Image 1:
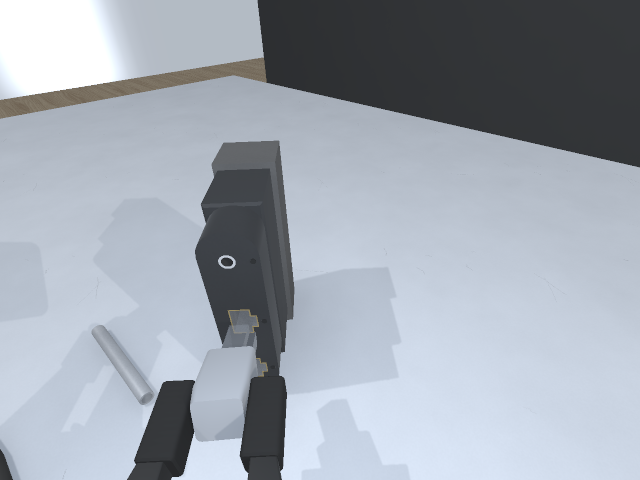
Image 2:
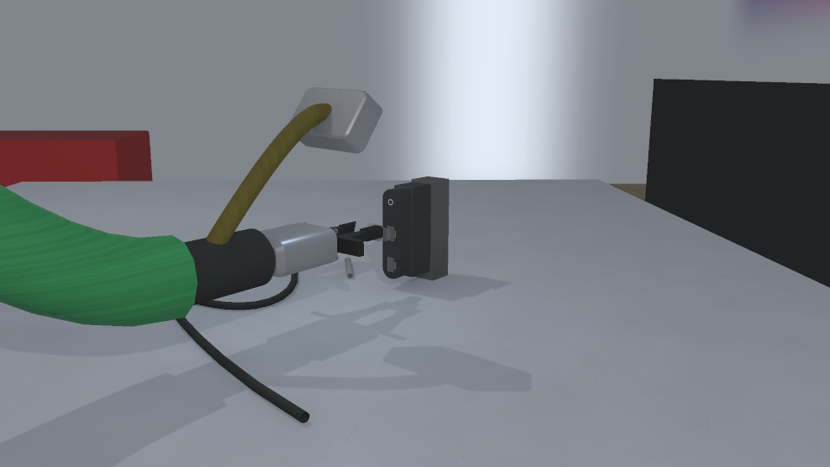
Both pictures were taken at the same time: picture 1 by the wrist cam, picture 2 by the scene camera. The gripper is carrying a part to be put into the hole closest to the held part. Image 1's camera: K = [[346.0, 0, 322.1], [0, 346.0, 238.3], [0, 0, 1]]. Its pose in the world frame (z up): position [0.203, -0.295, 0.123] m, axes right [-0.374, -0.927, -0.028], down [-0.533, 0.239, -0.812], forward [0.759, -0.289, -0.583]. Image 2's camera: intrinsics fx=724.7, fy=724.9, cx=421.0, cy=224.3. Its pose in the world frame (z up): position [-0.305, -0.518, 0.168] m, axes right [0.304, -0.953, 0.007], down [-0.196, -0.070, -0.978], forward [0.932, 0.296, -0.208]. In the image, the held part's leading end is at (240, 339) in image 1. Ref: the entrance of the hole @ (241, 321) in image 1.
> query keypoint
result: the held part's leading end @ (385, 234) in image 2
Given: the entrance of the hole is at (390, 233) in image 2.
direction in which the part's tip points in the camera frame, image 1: [-0.07, -0.29, 0.96]
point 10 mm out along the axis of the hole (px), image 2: (383, 235)
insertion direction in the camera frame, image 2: [0.61, -0.16, 0.77]
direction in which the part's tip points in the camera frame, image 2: [0.54, 0.16, 0.83]
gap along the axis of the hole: 8.3 mm
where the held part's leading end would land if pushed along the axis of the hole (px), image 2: (391, 233)
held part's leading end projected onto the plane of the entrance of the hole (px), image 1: (244, 320)
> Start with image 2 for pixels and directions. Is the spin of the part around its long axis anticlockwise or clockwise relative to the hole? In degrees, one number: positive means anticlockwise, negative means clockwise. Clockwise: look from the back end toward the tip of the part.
0
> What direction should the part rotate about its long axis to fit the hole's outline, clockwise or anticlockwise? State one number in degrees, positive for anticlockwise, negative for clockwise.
0
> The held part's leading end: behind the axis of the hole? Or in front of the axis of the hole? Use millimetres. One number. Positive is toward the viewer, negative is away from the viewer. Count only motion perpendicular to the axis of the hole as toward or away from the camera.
1.2
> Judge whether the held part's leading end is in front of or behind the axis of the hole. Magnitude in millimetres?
in front, 1.2 mm
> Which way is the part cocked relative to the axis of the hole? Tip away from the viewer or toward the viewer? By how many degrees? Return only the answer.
away, 9°
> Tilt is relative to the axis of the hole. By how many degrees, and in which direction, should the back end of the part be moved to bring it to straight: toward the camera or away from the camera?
9°, away from the camera
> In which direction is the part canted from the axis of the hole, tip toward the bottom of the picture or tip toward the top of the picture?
down
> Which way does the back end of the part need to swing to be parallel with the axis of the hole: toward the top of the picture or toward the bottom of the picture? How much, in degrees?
down, 17°
